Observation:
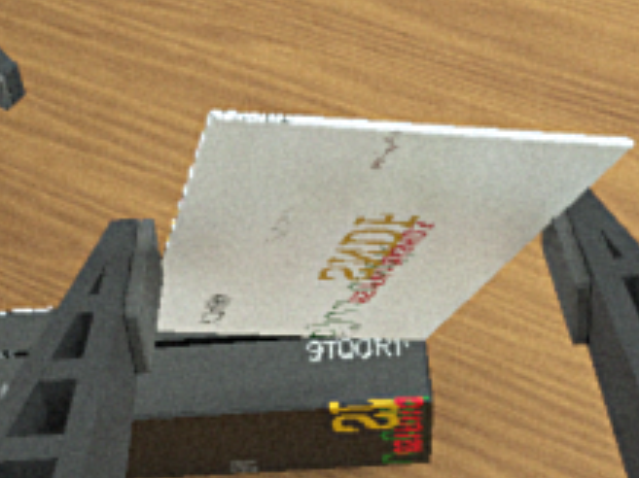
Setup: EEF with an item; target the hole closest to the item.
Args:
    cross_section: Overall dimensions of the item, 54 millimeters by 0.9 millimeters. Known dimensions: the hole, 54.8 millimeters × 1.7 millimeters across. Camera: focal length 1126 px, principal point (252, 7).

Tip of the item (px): (284, 333)
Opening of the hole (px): (267, 337)
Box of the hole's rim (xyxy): [141, 324, 396, 349]
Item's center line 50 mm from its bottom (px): (353, 235)
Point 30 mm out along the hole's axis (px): (252, 274)
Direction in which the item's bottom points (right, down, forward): [-0.18, 0.53, 0.83]
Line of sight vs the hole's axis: 23 degrees
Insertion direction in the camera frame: [0.11, 0.62, 0.78]
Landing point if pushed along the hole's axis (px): (294, 381)
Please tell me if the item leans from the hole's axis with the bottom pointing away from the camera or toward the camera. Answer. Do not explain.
Away
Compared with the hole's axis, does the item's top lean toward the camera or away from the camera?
Toward
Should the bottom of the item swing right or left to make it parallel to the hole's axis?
Right
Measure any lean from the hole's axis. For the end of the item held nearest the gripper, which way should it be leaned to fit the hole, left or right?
left
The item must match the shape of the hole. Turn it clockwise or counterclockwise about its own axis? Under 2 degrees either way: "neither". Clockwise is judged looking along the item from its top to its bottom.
neither
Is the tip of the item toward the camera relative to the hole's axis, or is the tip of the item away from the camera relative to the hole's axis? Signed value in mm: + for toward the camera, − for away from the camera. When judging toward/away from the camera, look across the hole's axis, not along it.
10.6
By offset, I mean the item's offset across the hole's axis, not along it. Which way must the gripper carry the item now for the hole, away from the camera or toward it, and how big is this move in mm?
Away from the camera, 10.6 mm.
